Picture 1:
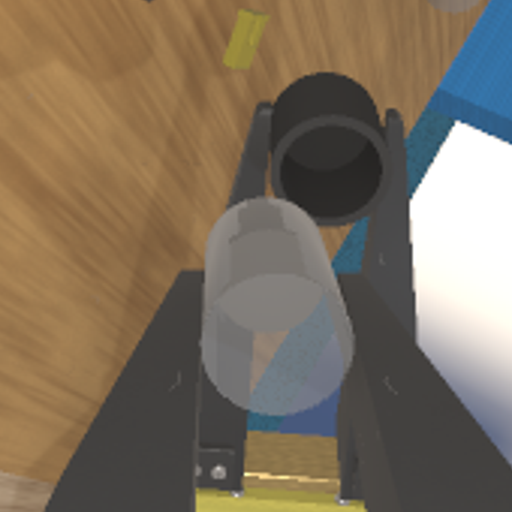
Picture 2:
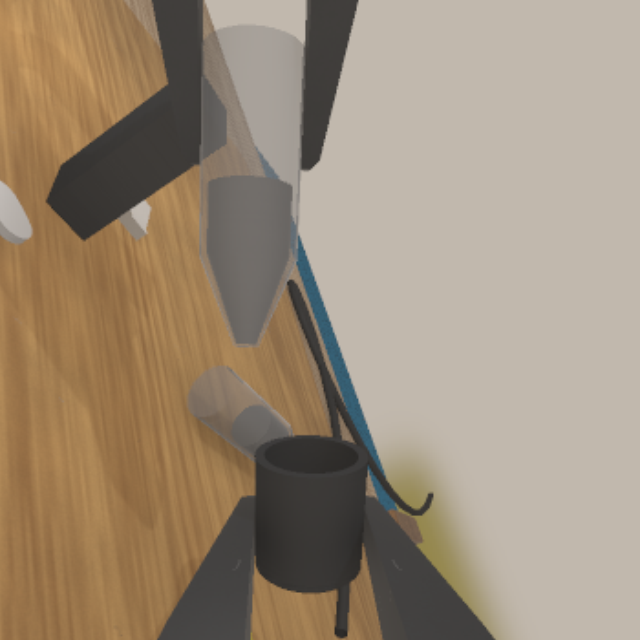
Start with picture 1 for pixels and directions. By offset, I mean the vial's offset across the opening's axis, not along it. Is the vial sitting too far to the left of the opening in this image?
Yes
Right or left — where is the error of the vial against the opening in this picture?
Left
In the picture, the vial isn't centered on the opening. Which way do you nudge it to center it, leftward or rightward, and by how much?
Rightward, 17.6 mm
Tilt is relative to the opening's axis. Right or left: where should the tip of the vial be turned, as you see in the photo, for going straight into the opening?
right
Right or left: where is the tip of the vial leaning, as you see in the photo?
left
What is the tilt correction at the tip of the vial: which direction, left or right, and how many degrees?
Right, 3.2°
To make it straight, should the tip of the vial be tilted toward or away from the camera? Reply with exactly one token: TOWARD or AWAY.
TOWARD
